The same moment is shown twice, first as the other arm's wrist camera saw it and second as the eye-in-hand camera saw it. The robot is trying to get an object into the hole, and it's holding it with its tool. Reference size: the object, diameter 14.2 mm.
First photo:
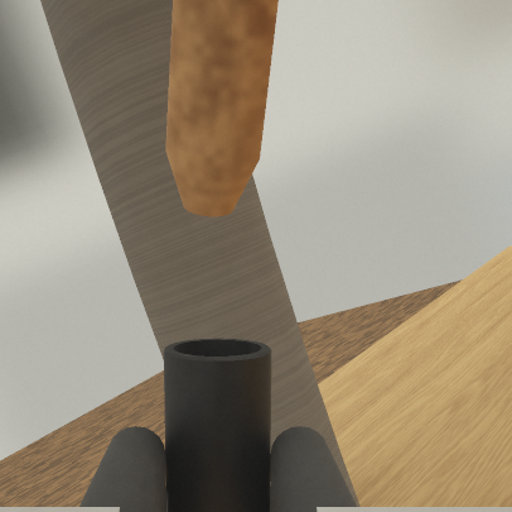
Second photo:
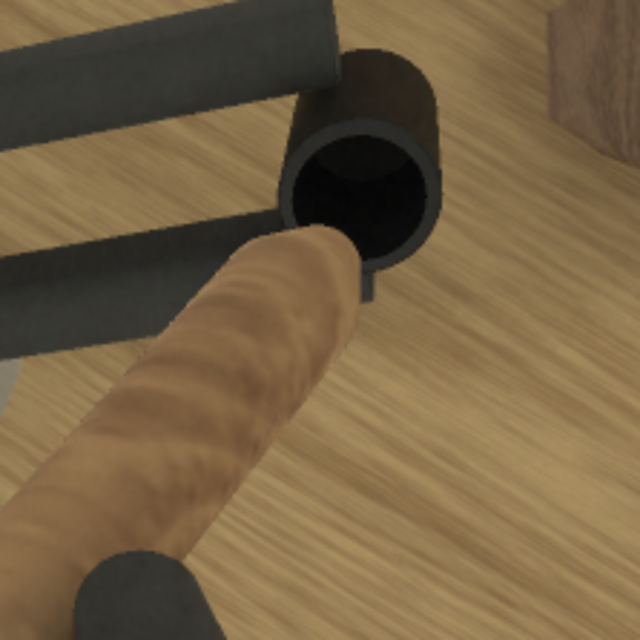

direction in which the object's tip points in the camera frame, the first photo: [-0.09, 0.83, 0.55]
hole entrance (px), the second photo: (358, 199)
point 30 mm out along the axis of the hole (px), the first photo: (216, 160)
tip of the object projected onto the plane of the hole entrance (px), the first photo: (209, 350)
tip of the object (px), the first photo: (208, 206)
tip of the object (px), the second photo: (323, 260)
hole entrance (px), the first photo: (217, 347)
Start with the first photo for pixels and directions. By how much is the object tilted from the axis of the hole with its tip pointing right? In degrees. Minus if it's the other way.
-5
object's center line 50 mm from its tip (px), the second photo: (93, 535)
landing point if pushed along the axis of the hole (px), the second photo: (331, 192)
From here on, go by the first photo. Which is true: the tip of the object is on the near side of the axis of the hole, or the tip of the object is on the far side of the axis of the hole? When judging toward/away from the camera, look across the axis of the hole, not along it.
near side
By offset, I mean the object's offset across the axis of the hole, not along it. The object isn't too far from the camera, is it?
No, it isn't.
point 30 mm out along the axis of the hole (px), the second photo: (351, 293)
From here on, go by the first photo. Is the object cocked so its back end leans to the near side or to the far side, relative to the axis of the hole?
near side
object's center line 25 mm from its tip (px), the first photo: (222, 34)
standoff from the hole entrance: 22.9 mm
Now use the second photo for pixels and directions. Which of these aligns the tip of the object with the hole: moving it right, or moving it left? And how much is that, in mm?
right, 3.1 mm
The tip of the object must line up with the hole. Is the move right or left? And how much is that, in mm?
right, 3.1 mm
